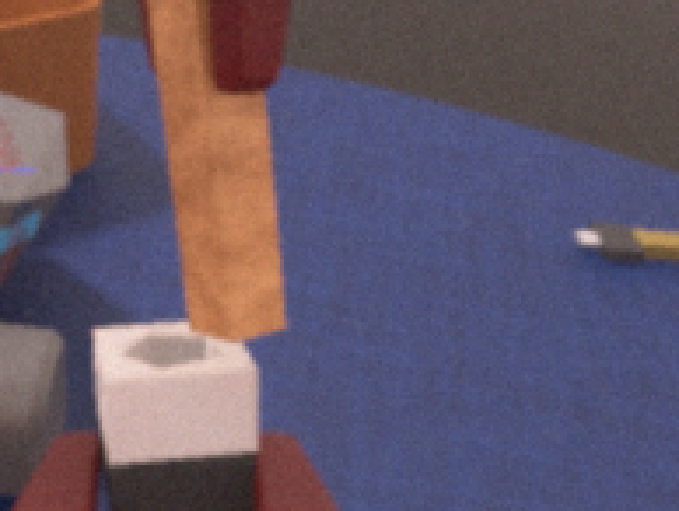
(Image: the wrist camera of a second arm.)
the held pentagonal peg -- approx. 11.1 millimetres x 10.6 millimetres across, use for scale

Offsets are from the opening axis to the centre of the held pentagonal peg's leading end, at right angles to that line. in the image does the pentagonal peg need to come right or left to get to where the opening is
left
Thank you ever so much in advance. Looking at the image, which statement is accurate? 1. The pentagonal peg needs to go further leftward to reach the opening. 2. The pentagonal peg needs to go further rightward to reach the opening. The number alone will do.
1
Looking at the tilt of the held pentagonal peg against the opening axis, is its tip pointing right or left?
Right
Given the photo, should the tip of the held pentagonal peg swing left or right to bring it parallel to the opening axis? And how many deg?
Left, 5.6 degrees
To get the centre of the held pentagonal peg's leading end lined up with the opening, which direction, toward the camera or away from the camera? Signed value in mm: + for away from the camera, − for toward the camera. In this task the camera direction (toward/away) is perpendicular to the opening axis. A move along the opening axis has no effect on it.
11.5
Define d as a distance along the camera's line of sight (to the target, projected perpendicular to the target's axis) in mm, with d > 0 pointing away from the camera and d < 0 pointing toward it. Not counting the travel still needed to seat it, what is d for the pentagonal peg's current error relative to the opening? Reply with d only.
-11.5
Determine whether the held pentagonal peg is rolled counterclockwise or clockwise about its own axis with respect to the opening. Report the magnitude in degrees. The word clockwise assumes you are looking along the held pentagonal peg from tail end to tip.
Clockwise, 0.9 degrees
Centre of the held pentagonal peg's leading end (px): [239, 323]
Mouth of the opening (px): [170, 346]
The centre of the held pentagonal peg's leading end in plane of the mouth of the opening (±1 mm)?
No
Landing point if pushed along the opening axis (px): [238, 381]
